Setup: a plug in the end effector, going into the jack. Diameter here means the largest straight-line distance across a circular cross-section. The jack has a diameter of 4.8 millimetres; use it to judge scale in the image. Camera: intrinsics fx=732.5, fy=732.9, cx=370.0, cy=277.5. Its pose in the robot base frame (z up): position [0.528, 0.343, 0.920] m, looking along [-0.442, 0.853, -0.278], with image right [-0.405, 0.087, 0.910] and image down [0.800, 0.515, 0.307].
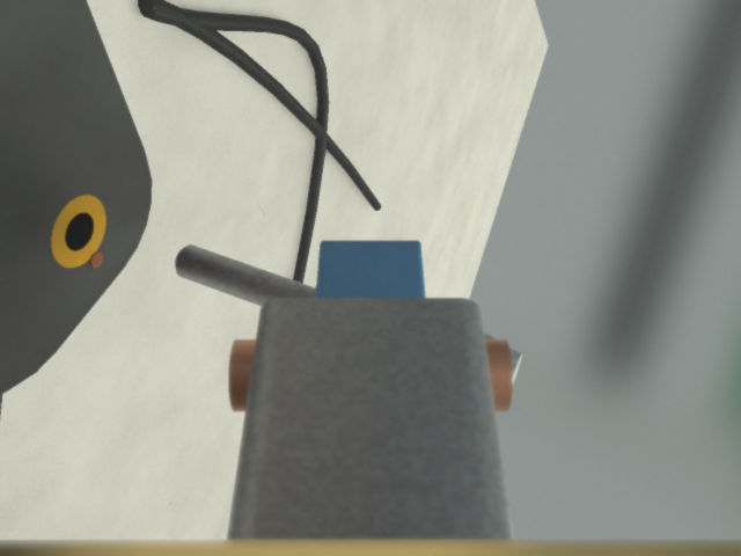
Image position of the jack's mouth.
(79, 231)

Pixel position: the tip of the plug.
(181, 259)

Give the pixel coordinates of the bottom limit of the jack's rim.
(72, 250)

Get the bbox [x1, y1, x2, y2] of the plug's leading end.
[174, 247, 188, 270]

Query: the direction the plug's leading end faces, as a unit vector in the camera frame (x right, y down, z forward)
[-0.91, -0.31, 0.27]

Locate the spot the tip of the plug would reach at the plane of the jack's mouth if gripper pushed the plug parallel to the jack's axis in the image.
(100, 230)

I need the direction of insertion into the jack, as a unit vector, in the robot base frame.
[0.00, 0.00, -1.00]

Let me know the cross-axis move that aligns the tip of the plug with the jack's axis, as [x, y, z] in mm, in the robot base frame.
[2.4, -2.9, 0.0]

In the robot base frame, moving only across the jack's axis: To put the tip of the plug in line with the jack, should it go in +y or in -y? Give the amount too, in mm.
-y, 2.9 mm

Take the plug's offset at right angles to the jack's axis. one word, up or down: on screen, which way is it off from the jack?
up

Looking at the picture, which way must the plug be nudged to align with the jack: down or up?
Down

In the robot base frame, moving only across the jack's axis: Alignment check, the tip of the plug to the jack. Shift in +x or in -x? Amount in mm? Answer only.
+x, 2.4 mm

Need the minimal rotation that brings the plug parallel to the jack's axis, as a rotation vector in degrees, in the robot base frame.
[0, 0, 0]

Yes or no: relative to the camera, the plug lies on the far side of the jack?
Yes

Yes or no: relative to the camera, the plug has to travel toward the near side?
Yes
